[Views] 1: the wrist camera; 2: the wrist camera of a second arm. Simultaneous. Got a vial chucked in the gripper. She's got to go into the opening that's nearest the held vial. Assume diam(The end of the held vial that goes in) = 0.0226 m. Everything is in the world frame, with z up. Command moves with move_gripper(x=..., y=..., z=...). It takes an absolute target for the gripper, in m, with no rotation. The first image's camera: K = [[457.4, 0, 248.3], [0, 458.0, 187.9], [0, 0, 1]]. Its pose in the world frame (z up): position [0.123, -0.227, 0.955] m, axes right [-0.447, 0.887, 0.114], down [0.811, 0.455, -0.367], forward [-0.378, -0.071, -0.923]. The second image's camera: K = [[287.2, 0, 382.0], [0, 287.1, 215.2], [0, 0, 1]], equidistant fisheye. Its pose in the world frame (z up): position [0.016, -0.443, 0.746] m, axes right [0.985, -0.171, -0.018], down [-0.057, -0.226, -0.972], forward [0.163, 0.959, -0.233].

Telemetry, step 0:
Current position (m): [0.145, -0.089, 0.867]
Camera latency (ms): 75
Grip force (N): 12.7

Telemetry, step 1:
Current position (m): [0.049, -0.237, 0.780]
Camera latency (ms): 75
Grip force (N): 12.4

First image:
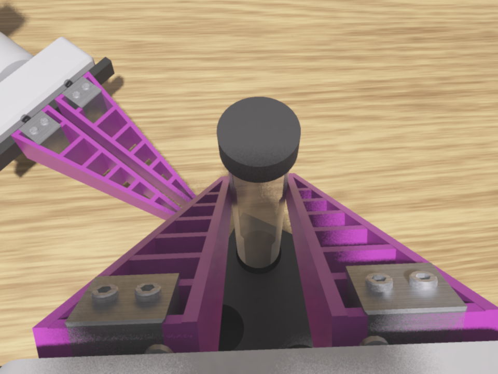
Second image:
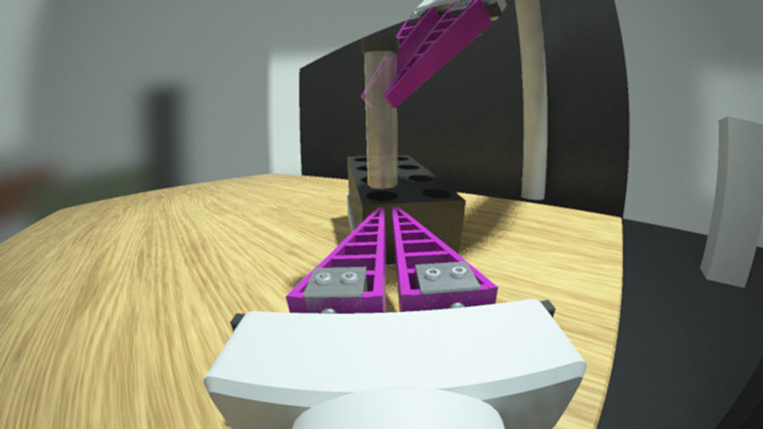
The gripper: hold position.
move_gripper(x=0.049, y=-0.237, z=0.780)
